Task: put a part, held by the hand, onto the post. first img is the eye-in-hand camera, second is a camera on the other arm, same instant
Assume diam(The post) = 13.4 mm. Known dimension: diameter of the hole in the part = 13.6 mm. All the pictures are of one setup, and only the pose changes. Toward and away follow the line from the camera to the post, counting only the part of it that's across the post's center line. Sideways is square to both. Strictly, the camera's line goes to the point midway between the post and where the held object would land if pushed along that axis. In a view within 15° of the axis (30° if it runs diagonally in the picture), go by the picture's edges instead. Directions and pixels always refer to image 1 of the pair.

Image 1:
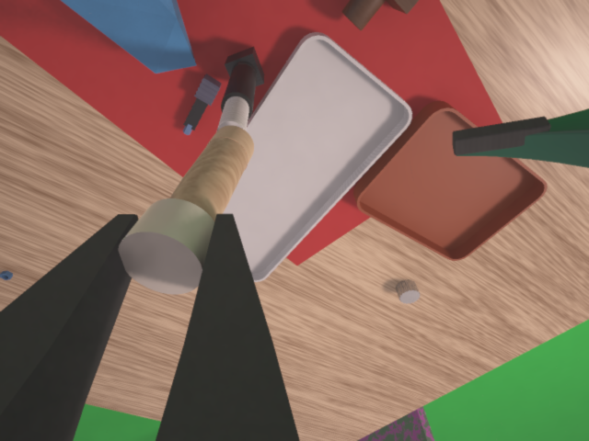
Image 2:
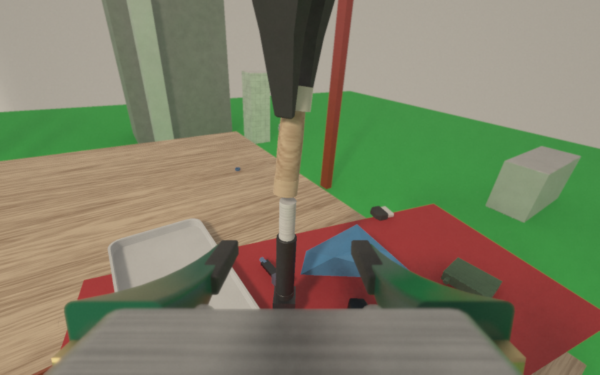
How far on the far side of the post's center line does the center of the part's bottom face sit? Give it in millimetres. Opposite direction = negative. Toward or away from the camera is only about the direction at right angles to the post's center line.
+1.3
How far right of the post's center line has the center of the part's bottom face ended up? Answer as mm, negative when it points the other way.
+2.3
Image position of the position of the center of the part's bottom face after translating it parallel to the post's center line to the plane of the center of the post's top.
(235, 138)
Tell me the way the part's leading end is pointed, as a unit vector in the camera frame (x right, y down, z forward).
[0.12, -0.60, 0.79]

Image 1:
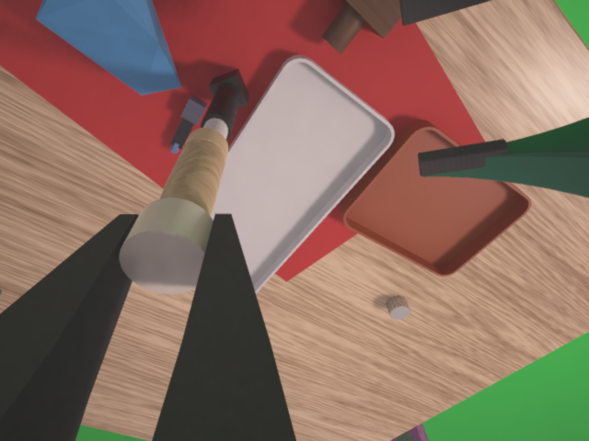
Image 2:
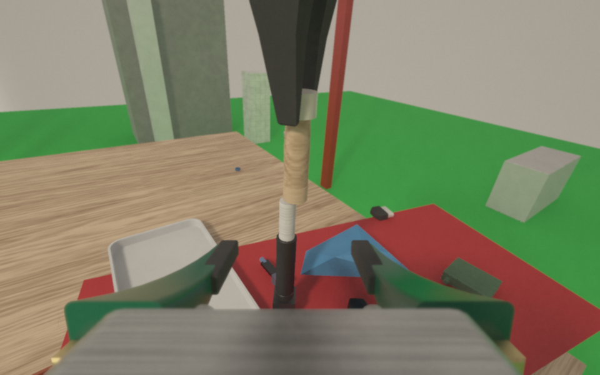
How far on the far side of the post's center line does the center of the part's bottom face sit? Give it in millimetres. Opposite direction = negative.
-6.9
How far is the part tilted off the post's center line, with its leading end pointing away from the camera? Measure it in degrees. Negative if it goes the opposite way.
-1
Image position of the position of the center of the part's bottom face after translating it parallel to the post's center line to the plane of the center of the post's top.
(209, 143)
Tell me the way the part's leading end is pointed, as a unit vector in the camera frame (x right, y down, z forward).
[-0.06, -0.58, 0.81]

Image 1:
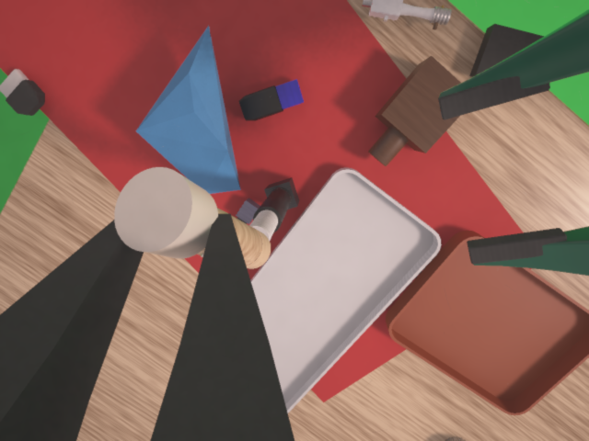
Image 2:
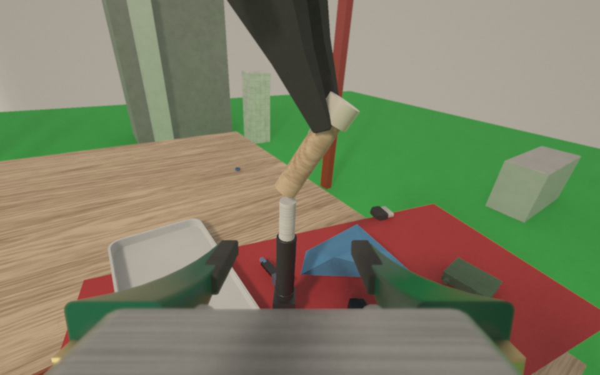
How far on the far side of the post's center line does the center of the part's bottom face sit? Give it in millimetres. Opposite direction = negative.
+2.4
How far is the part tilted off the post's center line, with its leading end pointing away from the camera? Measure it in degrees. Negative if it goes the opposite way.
+20
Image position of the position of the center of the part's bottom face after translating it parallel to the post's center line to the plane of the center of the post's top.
(255, 243)
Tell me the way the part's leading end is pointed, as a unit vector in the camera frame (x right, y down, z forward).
[0.23, 0.22, 0.95]

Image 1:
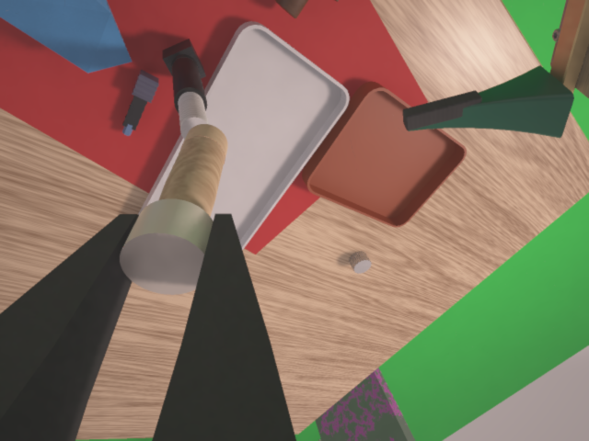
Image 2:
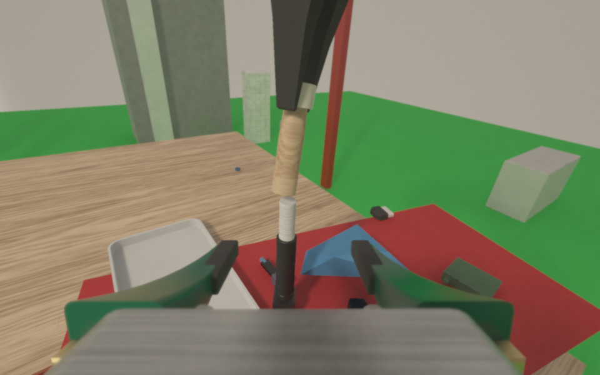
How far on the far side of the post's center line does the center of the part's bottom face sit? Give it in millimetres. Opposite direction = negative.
+2.4
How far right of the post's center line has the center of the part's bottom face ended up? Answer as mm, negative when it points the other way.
+4.2
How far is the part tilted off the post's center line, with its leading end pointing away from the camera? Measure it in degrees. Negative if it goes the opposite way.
+2
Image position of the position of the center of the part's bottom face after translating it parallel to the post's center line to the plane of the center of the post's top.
(205, 134)
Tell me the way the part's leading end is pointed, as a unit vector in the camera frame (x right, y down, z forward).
[-0.06, -0.61, 0.79]
